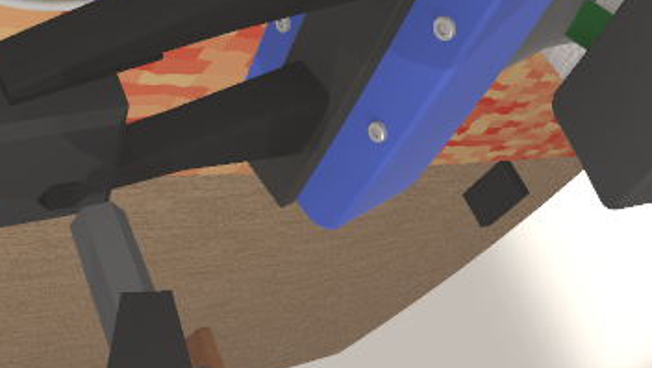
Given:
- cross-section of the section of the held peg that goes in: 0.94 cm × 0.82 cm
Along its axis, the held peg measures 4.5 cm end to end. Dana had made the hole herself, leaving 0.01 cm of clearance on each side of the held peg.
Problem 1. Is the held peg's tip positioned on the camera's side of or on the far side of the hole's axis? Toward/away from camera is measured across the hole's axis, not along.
camera's side
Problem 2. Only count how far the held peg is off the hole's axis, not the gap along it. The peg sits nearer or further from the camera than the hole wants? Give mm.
Nearer, 1.1 mm.
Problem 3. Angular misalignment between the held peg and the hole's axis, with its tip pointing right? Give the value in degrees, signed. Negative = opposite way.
-1
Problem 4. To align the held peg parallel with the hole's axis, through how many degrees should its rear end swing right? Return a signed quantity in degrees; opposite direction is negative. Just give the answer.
-1
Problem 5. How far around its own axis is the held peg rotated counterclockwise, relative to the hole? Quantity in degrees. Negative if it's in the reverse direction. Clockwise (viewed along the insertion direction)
5
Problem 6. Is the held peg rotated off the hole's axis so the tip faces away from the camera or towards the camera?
away
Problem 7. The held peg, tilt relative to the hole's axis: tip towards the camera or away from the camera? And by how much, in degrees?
6° away
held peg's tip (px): (97, 218)
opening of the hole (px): (63, 196)
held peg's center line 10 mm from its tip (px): (115, 269)
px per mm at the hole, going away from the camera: 2.9
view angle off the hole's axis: 60°
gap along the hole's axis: 6.4 mm
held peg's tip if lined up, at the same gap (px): (73, 229)
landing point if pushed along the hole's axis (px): (87, 186)
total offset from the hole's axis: 4.4 mm
